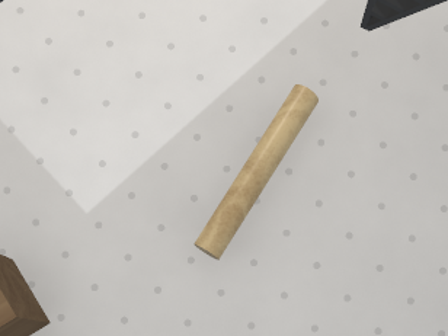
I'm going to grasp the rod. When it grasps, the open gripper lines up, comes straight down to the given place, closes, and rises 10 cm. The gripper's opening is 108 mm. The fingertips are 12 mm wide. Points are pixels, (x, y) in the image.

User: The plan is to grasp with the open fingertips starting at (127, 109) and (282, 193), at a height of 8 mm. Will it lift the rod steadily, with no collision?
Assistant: Yes
